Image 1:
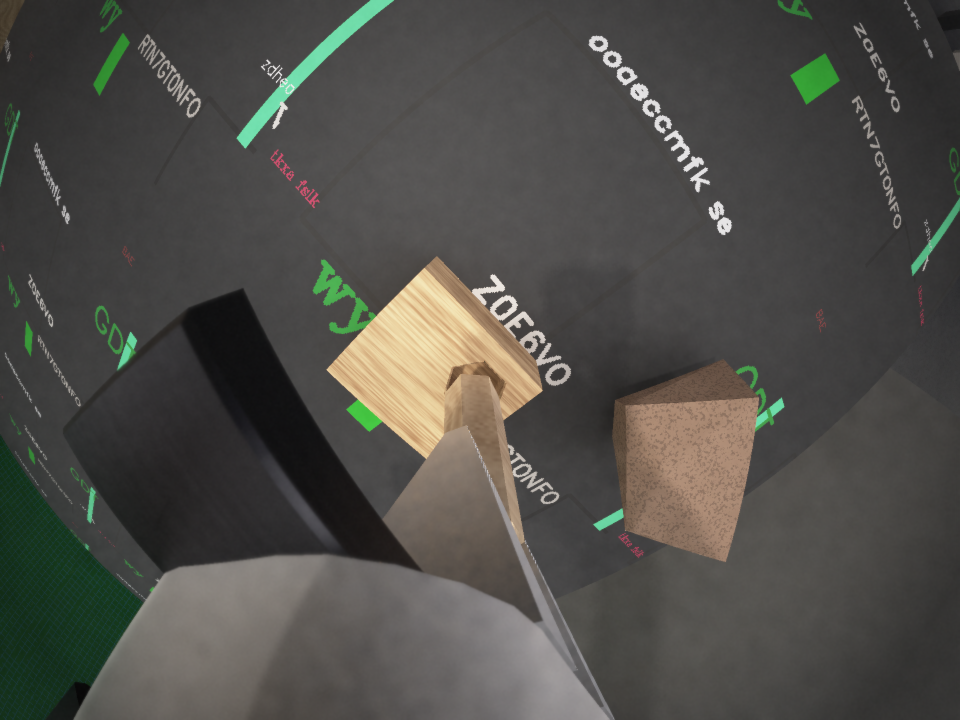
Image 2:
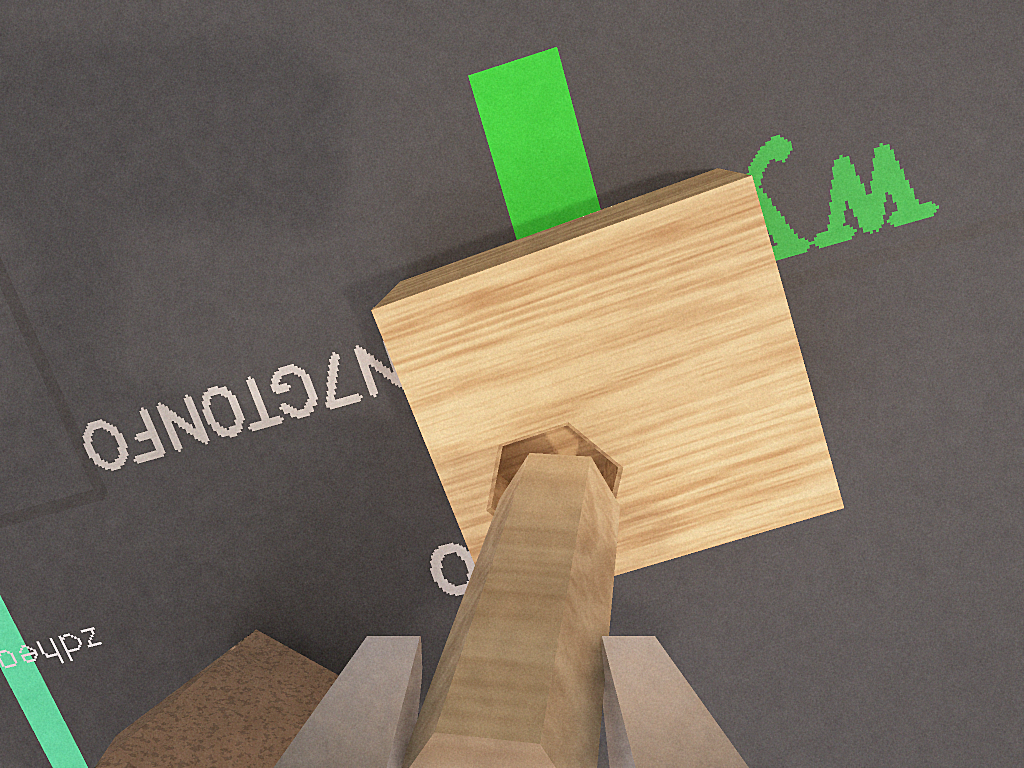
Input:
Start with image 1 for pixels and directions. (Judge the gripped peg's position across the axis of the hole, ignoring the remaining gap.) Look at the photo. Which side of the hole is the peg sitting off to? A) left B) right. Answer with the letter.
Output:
A
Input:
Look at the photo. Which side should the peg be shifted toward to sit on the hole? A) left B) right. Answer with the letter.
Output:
B
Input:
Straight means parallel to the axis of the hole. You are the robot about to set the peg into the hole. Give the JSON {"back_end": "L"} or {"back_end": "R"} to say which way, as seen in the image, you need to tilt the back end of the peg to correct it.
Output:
{"back_end": "L"}
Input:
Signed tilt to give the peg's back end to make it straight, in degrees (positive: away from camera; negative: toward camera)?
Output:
-4.0°
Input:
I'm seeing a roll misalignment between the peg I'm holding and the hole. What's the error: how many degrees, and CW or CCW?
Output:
19.7° CW
